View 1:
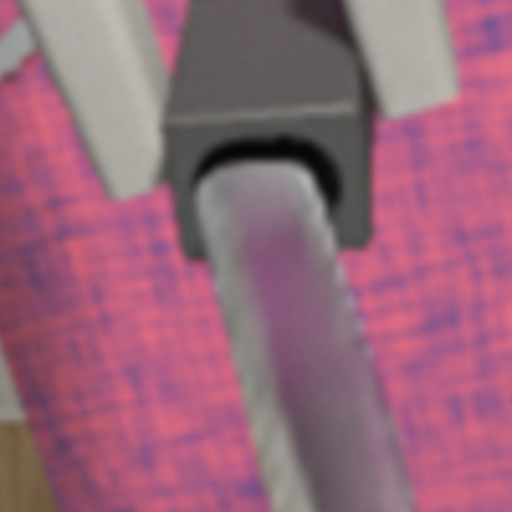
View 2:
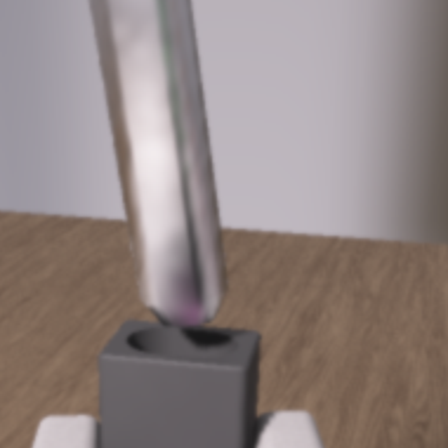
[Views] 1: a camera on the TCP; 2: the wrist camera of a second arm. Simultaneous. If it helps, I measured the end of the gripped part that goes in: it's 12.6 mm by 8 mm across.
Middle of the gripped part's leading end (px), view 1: (252,185)
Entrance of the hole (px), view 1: (267,187)
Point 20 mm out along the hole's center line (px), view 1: (258,270)
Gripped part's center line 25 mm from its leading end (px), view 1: (282,291)
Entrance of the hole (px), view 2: (182,342)
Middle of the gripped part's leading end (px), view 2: (188,321)
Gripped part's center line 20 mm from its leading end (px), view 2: (166,173)
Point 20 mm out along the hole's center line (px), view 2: (184,199)
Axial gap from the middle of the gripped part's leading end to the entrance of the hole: 3.9 mm
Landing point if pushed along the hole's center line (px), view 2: (188,347)
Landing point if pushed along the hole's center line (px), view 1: (254,170)

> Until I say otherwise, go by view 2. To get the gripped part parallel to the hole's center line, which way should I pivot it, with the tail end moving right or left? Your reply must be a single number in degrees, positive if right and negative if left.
9

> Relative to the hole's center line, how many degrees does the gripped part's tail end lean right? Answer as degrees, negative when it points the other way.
-9

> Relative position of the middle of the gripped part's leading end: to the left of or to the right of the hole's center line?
Right

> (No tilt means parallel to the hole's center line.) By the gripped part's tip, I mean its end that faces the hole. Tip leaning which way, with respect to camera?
Toward the camera.

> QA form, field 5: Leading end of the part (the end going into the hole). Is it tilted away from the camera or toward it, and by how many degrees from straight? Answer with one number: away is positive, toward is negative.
-3°

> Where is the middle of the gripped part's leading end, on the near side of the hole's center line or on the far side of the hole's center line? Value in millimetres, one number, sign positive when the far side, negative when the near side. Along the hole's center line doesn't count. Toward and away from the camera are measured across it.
-2.2
